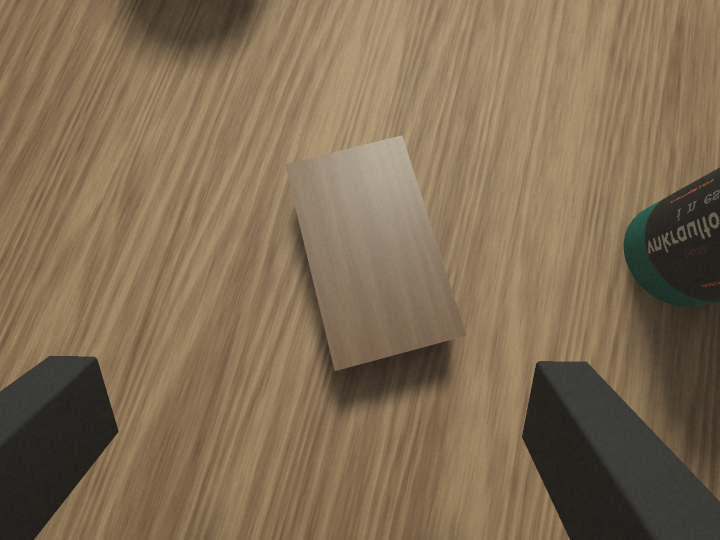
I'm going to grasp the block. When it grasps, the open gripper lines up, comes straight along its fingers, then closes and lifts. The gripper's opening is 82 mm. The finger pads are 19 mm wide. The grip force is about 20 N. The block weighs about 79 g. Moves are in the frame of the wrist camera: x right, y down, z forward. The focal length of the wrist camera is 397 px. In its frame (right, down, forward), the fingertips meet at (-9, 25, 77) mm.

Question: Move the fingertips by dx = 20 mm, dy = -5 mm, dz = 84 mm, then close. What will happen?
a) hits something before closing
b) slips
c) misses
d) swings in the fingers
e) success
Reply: e

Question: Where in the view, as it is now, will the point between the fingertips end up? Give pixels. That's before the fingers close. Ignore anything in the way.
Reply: (389, 320)

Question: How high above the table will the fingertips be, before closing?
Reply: 21 mm
